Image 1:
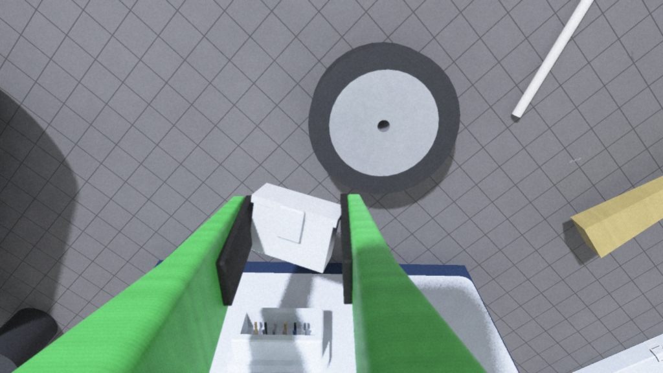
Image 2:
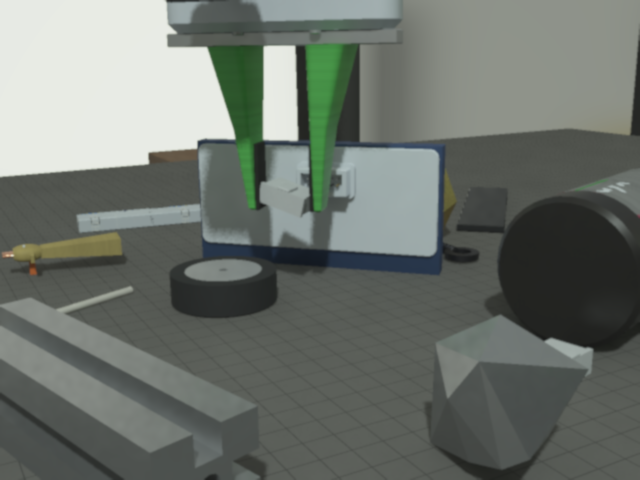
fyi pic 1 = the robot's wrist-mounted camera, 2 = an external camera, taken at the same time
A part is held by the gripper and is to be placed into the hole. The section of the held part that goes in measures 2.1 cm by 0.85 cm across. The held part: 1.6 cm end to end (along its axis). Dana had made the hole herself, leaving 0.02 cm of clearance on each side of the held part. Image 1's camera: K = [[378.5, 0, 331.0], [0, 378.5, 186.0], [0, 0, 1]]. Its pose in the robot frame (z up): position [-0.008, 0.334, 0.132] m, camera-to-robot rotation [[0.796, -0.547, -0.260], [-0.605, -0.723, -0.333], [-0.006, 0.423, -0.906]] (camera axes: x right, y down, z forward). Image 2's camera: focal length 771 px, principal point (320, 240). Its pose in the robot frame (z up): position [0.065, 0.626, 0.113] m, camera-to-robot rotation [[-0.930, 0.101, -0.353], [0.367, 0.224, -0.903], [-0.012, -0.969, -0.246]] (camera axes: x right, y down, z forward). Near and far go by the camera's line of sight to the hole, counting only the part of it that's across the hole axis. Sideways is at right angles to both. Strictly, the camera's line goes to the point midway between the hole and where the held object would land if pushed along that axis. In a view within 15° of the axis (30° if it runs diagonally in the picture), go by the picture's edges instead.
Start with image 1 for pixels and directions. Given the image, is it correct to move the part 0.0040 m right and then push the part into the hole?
No. That move goes the wrong way. Tilt the part's rear end 10° left, pivoting on its leading end. Twist it 15° counterclockwise, as seen from its rear end. Shift the part 0.0040 m left. Then guide it straight in.
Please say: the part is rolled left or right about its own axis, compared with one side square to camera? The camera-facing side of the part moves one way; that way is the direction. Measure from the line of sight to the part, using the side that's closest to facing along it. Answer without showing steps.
Left
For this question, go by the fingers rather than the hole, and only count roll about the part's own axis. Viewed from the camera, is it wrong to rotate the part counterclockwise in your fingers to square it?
No
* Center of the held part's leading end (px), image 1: (290, 253)
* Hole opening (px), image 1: (279, 323)
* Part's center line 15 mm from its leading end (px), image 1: (299, 204)
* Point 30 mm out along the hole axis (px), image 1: (274, 237)
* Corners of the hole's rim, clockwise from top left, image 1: (246, 311), (315, 312), (314, 335), (240, 334)
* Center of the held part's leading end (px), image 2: (297, 192)
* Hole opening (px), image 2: (321, 182)
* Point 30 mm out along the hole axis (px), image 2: (302, 194)
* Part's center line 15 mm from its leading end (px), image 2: (281, 199)
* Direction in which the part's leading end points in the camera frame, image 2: [0.45, -0.25, 0.86]
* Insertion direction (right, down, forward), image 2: [0.29, -0.24, 0.93]
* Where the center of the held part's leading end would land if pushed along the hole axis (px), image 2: (313, 183)
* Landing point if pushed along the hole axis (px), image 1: (292, 321)
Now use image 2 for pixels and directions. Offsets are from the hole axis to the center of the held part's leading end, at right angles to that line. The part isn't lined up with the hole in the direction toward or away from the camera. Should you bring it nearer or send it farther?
Nearer
